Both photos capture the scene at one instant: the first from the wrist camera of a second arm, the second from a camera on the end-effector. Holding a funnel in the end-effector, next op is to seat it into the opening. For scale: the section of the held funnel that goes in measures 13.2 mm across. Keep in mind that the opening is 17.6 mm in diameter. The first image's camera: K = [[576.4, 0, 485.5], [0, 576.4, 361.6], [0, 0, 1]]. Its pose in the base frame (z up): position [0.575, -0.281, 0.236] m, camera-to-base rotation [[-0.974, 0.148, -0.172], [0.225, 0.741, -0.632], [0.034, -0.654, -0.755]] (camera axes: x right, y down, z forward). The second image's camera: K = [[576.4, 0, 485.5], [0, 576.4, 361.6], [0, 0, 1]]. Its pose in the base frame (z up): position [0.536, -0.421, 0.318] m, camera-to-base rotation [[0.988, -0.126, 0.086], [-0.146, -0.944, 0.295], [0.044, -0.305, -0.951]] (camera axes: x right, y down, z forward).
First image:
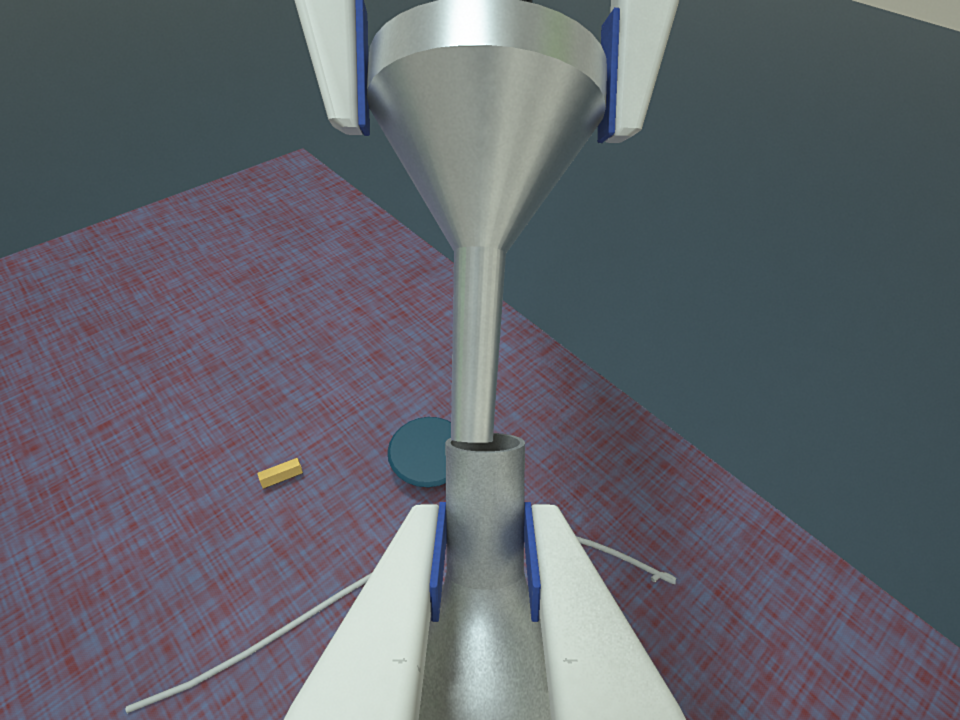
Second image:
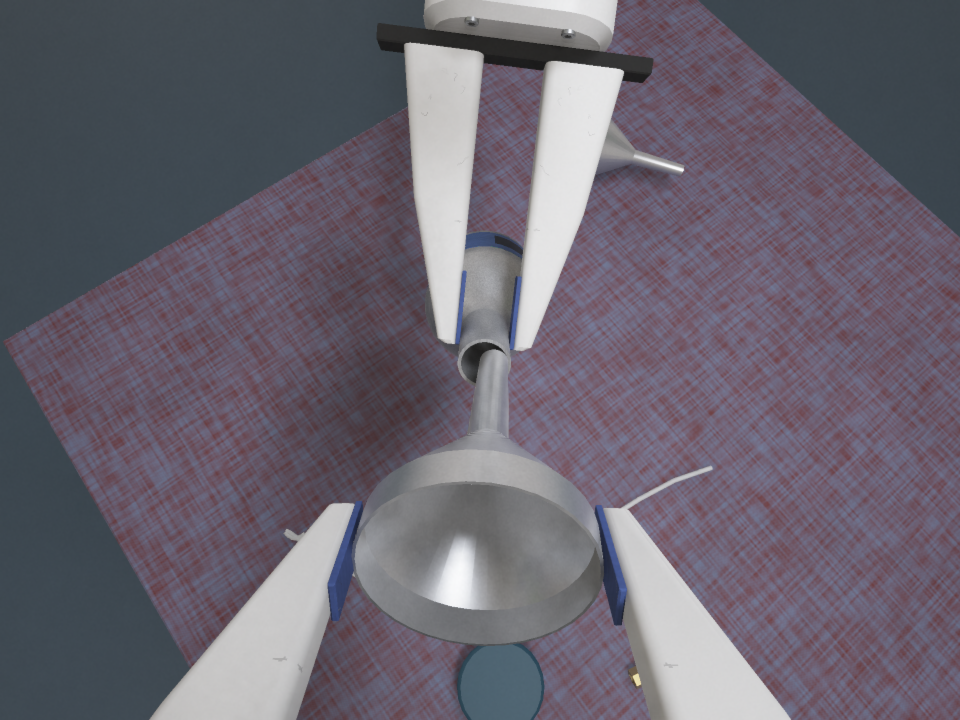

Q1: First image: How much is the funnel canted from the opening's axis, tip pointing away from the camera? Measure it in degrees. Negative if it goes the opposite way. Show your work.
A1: If it were straight, the funnel would be seen about 75° from end-on
It's seen about 84° from end-on
Its tail end leans 84 - 75 = 9° farther from the camera, so its tip points closer to the camera
Answer: -9
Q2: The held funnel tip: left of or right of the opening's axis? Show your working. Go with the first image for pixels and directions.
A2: Tip at (471, 440), opening at (485, 442)
Gap along the axis ≈ 1.0 mm
Pushed straight in, it lands at (471, 443)
Its miss has a component of 13.4 px left
Scale that way ≈ 3.97 px/mm
Offset = 13.4 / 3.97 = 3.4 mm
Answer: Left
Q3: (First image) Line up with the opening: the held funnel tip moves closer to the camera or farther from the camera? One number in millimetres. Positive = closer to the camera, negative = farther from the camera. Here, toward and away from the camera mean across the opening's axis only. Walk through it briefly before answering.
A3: The first image: tip at (471, 440), opening at (485, 442)
The second image: tip at (493, 361), opening at (484, 363)
Let g be the gap along the axis, d the offset away from the first image's camera, and s the offset to the right in the first image
s ≈ -3.4 mm
In the first image it looks 0.5 mm out along the axis: 0.97 g + 0.25 d = 0.5
In the second image it looks -0.8 mm out along the axis: 0.42 g + 0.9 d - 0.09 s = -0.8
Solving: g = 0.9 mm, d = -1.7 mm
Answer: -1.7
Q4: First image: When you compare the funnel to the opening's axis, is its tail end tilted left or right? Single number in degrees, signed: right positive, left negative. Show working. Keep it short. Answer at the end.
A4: Tip at (471, 440)
50 mm back along its center line: (480, 241)
If it were straight, that would be at (471, 236)
The difference has a component of 9.1 px right
At about 4.06 px/mm, that's 9.1 / 4.06 = 2.2 mm
Its tail end leans asin(2.2 / 50) = 3° that way, so its tip points left
Answer: 3
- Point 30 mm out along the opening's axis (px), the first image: (485, 323)
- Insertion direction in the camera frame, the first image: [0.00, 0.99, 0.12]
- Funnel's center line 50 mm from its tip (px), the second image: (486, 451)
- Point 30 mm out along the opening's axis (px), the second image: (484, 401)
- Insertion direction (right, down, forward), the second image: [0.00, -0.41, 0.91]
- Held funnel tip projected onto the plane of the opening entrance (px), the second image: (493, 360)
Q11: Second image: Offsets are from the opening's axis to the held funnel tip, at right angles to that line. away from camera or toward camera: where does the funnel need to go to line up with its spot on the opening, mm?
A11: away from camera, 1.2 mm
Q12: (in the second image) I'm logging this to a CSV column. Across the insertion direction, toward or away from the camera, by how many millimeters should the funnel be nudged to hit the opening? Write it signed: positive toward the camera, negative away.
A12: -1.2
